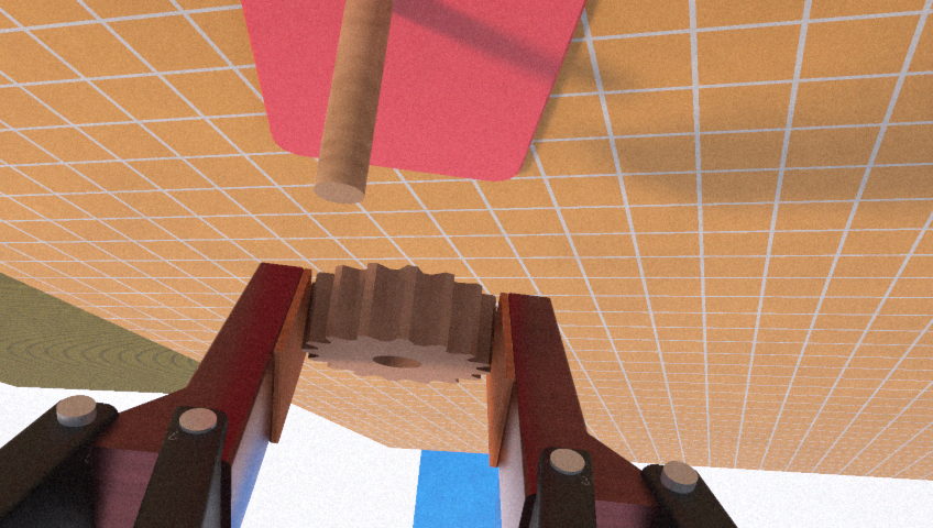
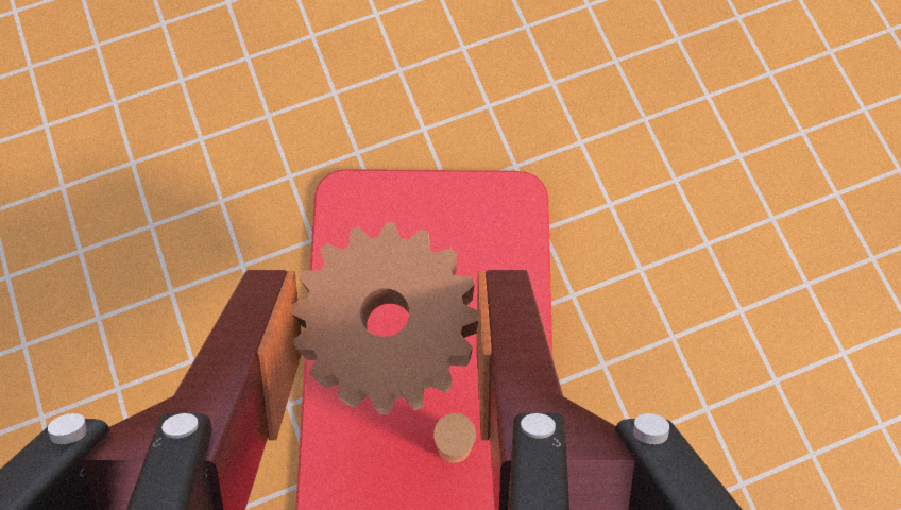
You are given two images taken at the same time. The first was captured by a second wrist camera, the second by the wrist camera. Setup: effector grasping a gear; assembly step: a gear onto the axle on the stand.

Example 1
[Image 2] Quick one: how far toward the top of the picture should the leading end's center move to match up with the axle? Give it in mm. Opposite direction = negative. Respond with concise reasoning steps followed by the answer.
Leading end at (389, 325), axle at (454, 434)
Gap along the axis ≈ 10.0 mm
Pushed straight on, it lands at (393, 335)
Its miss has a component of 99.2 px toward the top of the picture
Scale that way ≈ 4.87 px/mm
Offset = 99.2 / 4.87 = 20.4 mm
So: -20.4
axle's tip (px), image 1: (339, 193)
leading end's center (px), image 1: (405, 295)
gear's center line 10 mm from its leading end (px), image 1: (398, 347)
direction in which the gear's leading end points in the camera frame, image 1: [0.09, -0.94, 0.34]
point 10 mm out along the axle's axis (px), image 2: (455, 430)
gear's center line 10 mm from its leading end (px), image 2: (385, 315)
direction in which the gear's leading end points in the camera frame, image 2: [0.00, 0.28, 0.96]
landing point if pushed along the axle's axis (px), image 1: (411, 245)
